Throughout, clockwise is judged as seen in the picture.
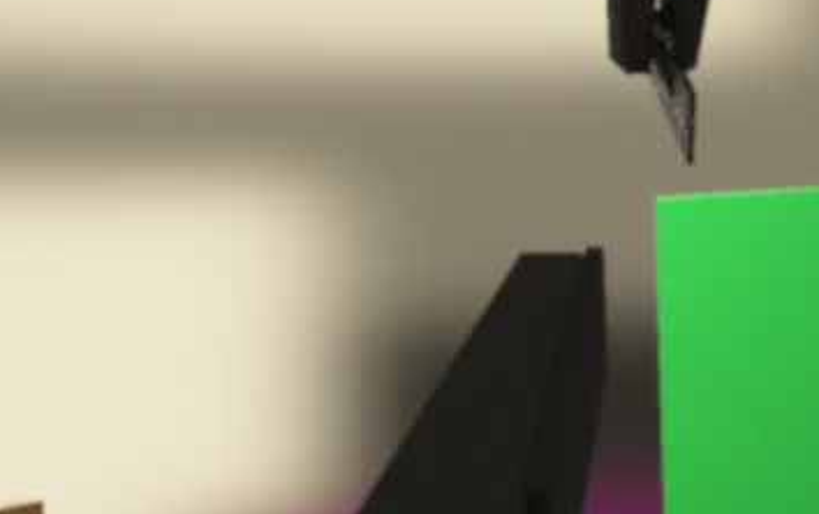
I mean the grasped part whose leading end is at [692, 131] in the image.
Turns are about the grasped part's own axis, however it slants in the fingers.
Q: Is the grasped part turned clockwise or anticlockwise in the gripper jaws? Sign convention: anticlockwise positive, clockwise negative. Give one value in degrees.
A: 14.8

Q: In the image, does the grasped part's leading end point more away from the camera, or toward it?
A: Toward
